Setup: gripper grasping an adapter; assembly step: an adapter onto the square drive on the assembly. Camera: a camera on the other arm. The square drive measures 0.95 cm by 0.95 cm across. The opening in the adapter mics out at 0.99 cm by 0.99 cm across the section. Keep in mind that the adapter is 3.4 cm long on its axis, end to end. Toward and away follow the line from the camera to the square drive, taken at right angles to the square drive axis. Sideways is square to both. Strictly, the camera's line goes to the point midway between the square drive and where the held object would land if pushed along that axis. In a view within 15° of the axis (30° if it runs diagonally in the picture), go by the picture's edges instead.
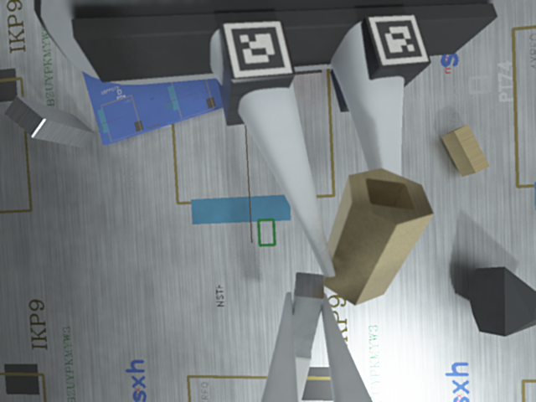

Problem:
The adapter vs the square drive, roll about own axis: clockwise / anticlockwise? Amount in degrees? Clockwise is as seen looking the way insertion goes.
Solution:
1° clockwise

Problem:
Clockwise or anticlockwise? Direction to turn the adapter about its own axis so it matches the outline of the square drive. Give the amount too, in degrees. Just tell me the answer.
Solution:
1° anticlockwise

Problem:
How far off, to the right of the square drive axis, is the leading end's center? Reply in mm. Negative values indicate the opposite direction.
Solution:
12.1

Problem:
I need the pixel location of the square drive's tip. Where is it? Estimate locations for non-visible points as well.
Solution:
(309, 284)

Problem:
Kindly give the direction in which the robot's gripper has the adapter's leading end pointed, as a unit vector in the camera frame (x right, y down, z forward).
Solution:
[-0.07, 0.74, 0.67]

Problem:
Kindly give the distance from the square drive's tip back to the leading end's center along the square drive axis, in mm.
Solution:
7.8

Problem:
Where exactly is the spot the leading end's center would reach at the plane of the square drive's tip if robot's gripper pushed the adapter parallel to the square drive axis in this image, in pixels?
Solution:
(347, 289)

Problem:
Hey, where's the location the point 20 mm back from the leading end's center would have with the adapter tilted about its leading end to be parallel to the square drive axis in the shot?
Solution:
(366, 231)

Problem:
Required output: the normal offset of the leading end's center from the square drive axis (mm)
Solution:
12.4
